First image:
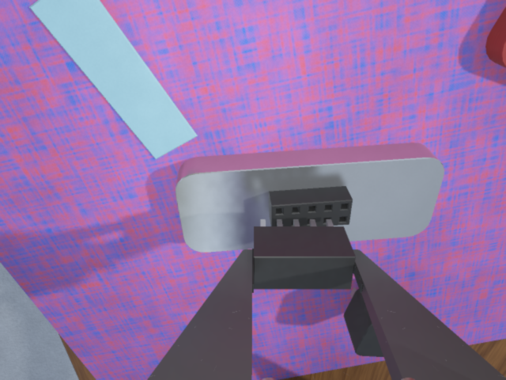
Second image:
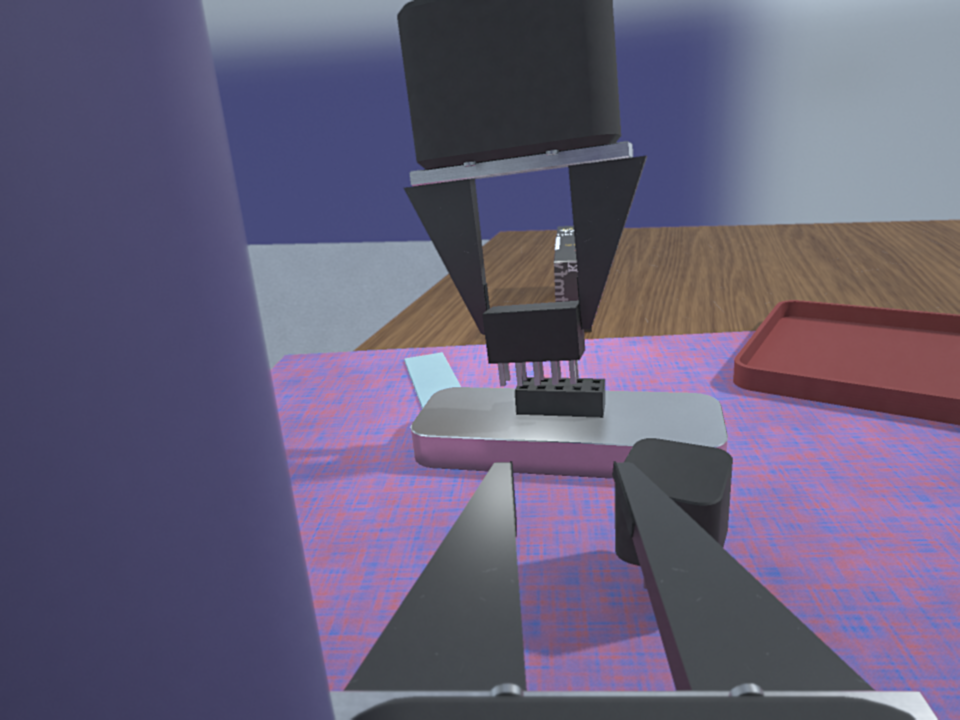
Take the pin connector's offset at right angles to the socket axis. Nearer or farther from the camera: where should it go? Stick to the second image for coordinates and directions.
farther

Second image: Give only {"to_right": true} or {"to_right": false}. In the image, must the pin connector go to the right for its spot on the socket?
{"to_right": true}

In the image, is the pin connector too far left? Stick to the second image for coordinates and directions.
Yes

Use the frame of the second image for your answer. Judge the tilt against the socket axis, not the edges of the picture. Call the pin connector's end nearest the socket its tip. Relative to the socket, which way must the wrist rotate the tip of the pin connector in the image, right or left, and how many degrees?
Left, 3 degrees

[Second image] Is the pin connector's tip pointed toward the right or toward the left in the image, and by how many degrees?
Toward the right, 3°

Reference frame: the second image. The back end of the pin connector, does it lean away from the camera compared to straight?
Yes

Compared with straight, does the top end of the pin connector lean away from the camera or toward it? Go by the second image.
away
